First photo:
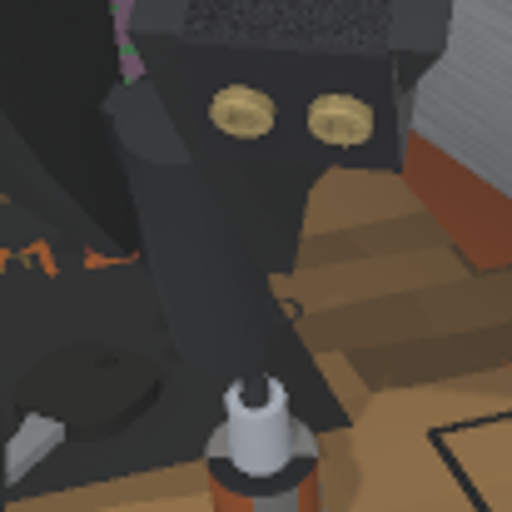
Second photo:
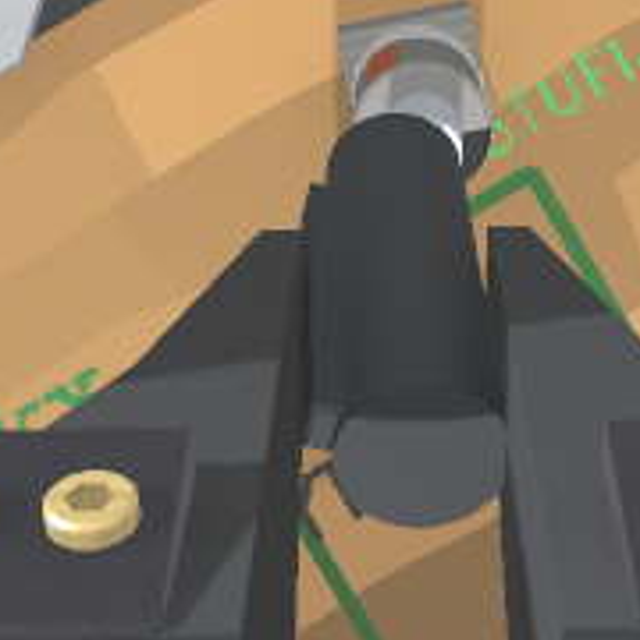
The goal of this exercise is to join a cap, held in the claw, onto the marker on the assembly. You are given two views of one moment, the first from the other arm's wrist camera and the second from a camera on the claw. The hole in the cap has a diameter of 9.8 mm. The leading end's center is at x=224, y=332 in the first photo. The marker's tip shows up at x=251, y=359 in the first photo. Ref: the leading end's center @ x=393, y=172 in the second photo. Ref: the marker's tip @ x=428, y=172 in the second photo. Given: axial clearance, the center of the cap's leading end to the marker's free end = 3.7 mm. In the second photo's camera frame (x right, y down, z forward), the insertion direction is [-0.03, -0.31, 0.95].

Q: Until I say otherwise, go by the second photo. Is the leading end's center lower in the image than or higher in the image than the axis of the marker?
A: higher
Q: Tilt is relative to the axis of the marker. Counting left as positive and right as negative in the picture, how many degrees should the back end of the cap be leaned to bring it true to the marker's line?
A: 2°
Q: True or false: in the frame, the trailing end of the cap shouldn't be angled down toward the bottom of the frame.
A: True
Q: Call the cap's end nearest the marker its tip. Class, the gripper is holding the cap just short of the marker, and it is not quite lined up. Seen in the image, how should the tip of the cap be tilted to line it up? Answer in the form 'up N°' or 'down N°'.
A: down 13°
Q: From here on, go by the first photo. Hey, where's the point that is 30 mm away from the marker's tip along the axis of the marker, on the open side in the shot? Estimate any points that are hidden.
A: x=234, y=190
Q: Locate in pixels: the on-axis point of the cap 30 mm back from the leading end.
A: x=197, y=204
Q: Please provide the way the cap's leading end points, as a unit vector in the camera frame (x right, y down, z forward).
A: [0.06, 0.41, 0.91]
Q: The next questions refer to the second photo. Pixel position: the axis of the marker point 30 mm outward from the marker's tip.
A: x=441, y=256
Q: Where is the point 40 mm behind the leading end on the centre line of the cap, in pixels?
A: x=417, y=401
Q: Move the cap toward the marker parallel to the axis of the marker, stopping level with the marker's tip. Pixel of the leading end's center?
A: x=393, y=164
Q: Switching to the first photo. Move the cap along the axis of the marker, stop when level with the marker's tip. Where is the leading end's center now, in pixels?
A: x=226, y=351
